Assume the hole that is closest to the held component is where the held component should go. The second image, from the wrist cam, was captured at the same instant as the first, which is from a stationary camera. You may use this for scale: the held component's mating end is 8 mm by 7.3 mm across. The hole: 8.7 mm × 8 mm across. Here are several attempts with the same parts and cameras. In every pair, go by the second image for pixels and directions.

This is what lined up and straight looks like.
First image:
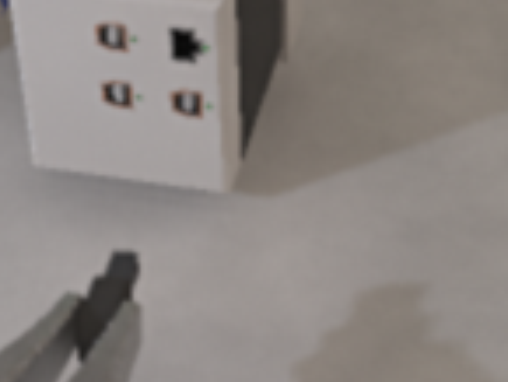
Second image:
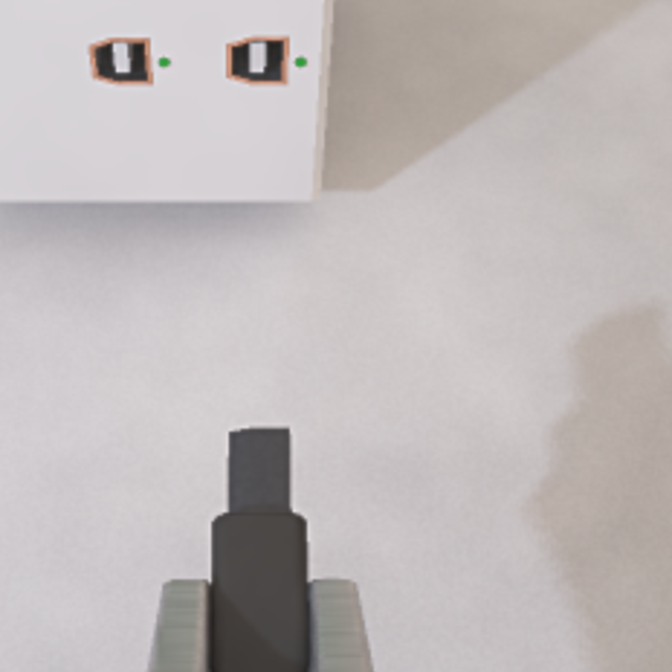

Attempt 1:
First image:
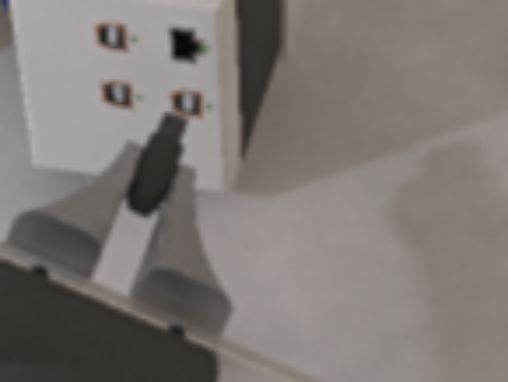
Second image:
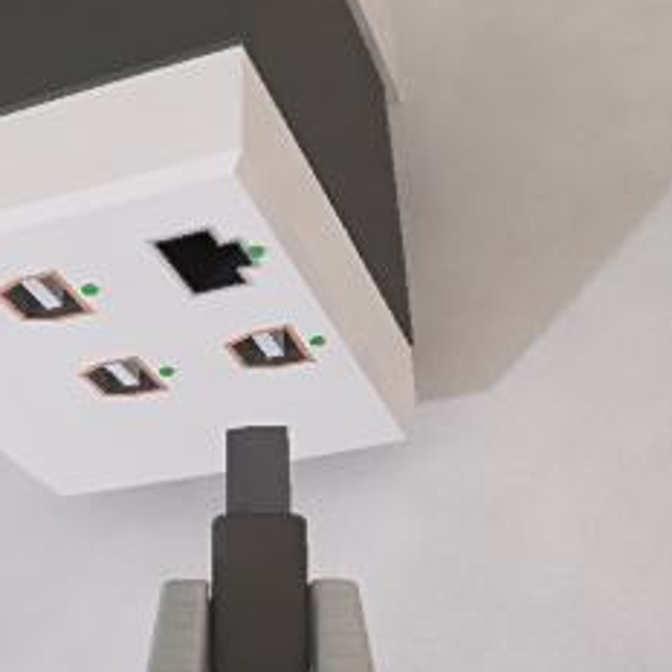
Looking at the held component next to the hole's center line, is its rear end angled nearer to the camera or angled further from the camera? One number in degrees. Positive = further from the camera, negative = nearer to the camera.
0
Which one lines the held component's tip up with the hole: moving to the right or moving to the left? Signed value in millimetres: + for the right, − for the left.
+1.7
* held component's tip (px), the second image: [256, 438]
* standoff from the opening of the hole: 15.4 mm
